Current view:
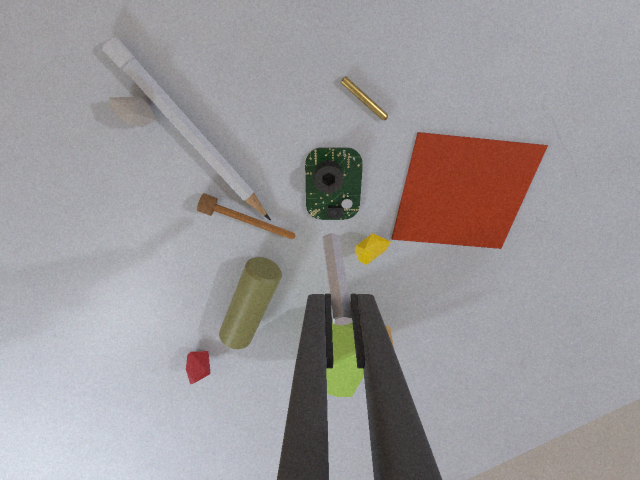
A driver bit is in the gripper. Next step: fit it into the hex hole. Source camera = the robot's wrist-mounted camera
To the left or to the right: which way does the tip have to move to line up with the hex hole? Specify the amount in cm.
0.0 cm
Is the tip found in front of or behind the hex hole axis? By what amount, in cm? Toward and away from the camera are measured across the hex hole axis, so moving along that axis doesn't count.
behind, 0.1 cm
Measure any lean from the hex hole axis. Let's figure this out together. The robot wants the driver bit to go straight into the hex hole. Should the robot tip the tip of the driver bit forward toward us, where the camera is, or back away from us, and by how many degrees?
Back away from us, 18 degrees.
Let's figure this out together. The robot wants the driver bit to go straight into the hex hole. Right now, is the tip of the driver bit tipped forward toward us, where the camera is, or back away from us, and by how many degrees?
Forward toward us, 18 degrees.
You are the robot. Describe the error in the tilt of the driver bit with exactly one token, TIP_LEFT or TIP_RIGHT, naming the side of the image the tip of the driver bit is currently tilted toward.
TIP_LEFT
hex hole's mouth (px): x=328, y=180
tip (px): x=330, y=238
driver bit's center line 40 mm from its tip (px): x=341, y=313
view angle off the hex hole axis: 23°
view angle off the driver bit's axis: 50°
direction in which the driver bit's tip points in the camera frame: [-0.09, -0.76, 0.64]
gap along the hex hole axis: 6.9 cm
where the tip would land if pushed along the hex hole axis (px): x=328, y=181
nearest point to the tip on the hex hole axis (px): x=331, y=236
